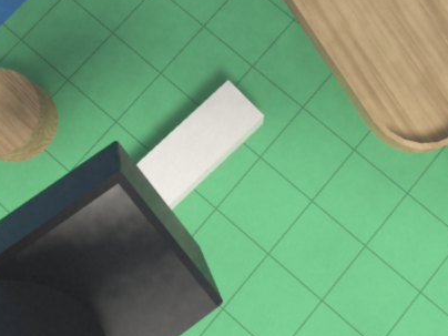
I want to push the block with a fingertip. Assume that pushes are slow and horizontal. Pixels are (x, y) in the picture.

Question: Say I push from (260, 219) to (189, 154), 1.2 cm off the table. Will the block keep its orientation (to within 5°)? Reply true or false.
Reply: false
